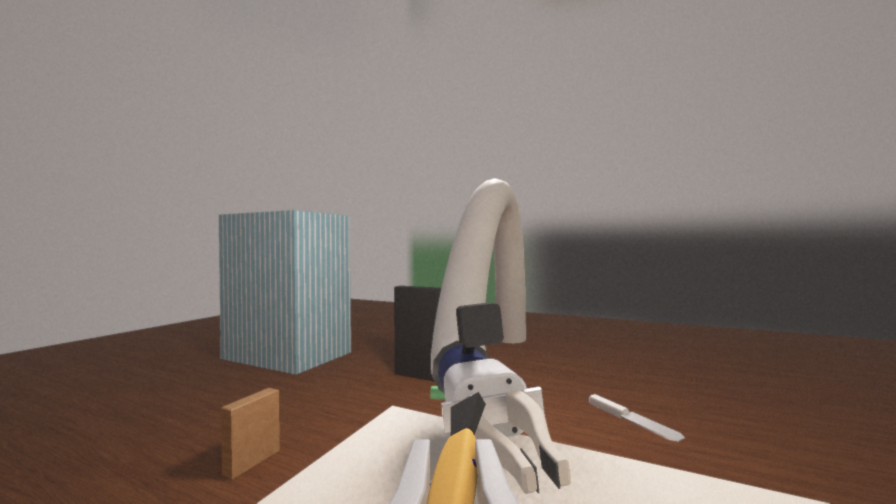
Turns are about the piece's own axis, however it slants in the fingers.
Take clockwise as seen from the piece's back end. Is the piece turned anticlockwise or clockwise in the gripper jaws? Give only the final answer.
anticlockwise

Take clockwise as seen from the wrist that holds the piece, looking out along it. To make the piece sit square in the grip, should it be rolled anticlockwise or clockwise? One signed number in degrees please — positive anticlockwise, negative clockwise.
-31

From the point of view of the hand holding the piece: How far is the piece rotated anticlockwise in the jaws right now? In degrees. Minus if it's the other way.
31
